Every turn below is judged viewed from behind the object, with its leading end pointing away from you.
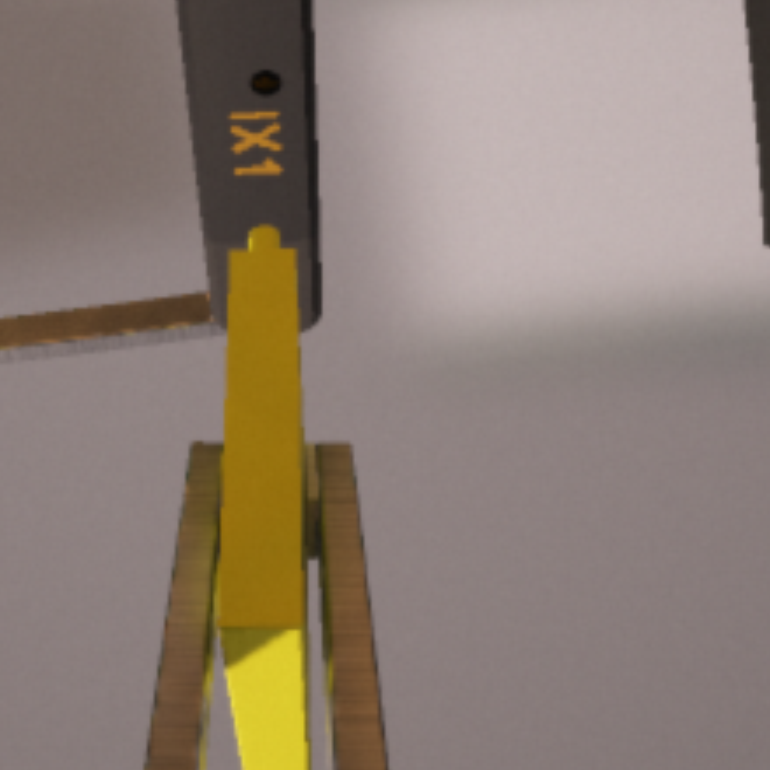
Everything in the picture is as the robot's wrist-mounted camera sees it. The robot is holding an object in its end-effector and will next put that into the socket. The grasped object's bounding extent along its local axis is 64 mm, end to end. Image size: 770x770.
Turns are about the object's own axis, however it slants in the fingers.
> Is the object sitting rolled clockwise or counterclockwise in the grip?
counterclockwise

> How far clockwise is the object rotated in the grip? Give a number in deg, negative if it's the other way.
-3
